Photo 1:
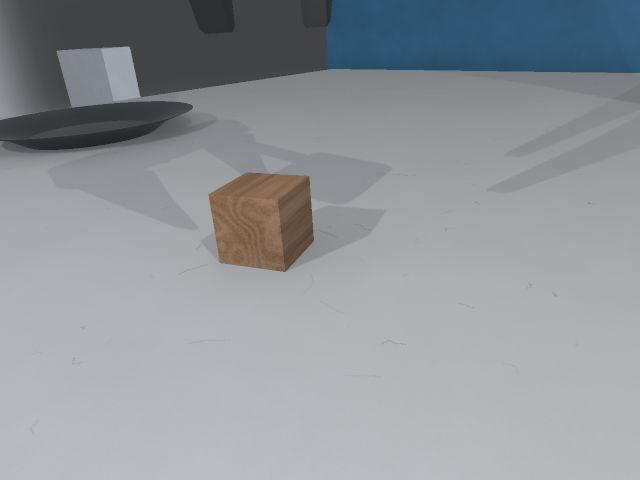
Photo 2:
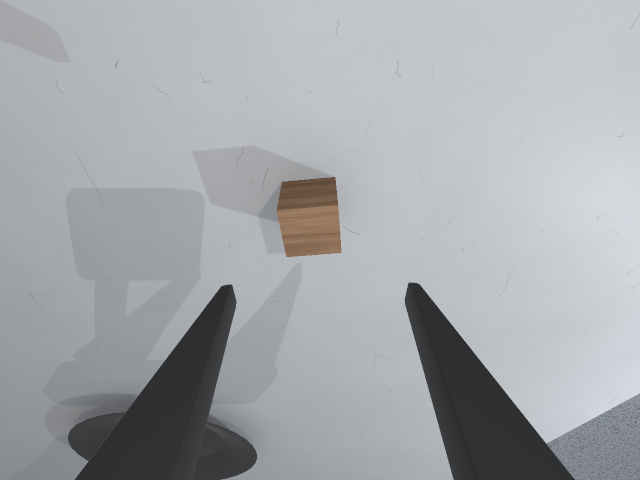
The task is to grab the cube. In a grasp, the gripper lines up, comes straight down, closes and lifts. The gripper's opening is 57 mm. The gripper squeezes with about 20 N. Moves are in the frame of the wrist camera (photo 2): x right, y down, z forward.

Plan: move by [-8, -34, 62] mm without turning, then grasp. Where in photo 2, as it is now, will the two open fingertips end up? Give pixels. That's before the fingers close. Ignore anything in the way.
[251, 208] and [359, 206]

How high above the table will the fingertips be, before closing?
14 mm

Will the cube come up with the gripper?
Yes

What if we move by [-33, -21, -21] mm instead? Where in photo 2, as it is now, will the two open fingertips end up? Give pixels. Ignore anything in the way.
[90, 228] and [305, 226]

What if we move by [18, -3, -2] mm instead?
[287, 285] and [463, 283]

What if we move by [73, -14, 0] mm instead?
[456, 251] and [627, 249]

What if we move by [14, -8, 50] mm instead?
[290, 259] and [406, 257]
